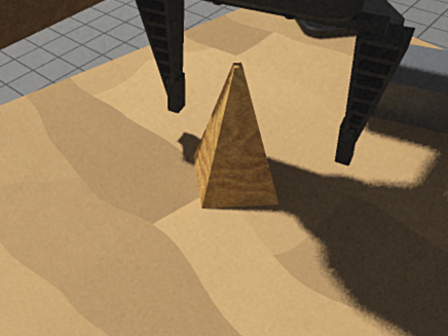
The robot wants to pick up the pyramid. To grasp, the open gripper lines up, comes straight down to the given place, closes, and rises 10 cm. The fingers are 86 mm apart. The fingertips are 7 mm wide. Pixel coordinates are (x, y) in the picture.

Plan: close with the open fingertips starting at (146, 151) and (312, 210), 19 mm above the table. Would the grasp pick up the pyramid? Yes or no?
No
